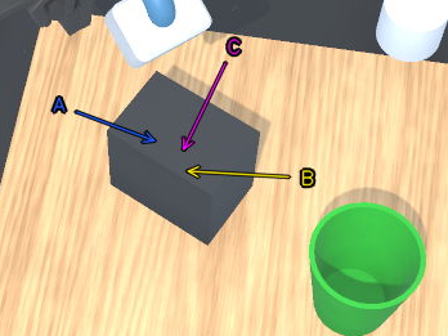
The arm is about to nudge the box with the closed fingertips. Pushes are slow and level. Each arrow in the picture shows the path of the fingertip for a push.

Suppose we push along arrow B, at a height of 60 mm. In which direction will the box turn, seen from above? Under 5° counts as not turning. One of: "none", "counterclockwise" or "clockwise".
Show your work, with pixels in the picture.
The push goes from (289, 176) to (188, 171).
In the picture, it goes mostly left.
The center of mass is at (182, 159). Projected to the push's height, it's at (182, 144).
The push's line passes below the center of mass.
Pushing left, below the center of mass, turns it clockwise.
Answer: clockwise
